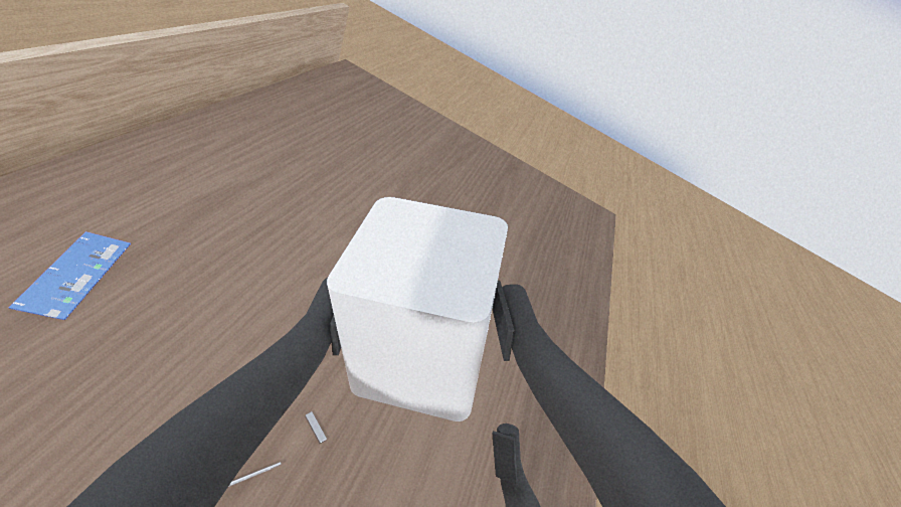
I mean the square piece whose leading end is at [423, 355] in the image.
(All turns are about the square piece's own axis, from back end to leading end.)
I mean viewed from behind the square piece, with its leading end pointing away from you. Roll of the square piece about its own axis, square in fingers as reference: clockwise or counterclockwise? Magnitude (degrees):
clockwise, 14 deg
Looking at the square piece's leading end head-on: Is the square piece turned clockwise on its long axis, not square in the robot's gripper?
no
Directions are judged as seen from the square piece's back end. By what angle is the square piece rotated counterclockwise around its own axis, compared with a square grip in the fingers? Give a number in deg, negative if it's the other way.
-14
